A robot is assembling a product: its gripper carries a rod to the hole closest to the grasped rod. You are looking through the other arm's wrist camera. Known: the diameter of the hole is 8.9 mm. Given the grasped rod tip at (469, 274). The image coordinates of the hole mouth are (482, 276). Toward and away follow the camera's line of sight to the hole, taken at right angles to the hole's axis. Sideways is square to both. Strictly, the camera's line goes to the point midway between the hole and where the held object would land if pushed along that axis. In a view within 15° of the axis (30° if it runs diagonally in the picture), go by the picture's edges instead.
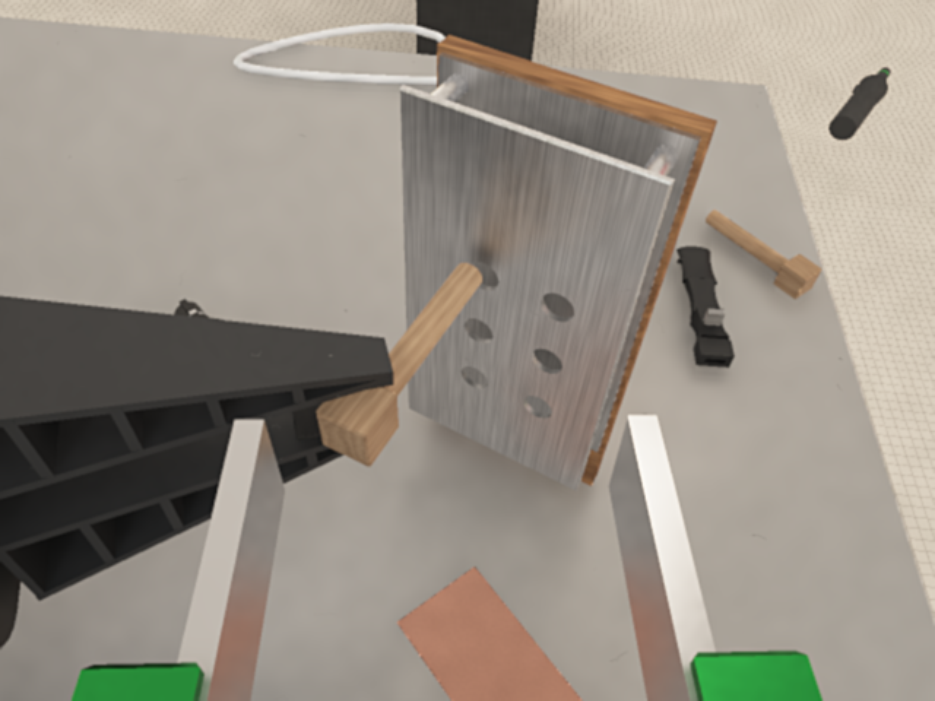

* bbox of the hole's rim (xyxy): [467, 261, 498, 290]
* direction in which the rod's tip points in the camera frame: [0.47, -0.67, 0.57]
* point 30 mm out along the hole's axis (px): (420, 354)

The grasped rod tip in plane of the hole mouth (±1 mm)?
no
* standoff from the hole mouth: 3.8 mm
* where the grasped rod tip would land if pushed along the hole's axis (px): (476, 265)

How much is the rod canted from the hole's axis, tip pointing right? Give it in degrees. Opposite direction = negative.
-1.6

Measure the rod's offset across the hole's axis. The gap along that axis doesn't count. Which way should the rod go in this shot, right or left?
It should go right.

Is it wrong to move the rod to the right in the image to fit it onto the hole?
No

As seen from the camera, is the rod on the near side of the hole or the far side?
near

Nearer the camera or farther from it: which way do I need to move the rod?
Farther from it.

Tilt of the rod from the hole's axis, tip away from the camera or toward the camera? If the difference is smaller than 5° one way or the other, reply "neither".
neither
